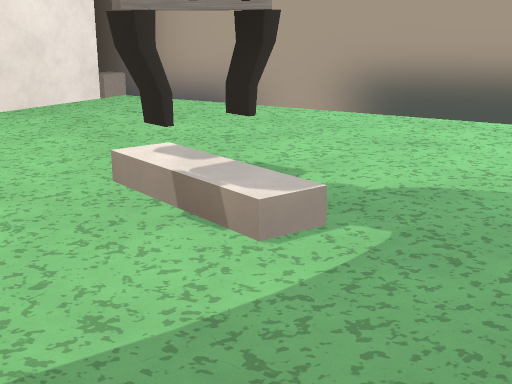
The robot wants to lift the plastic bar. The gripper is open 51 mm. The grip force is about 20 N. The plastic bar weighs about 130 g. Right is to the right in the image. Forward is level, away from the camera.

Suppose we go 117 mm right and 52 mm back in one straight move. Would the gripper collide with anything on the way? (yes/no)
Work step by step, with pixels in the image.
Path of the gripper's tip: (201, 118) to (431, 132)
Height above the table: 48 mm to 48 mm
Nothing is in the way.
Answer: no
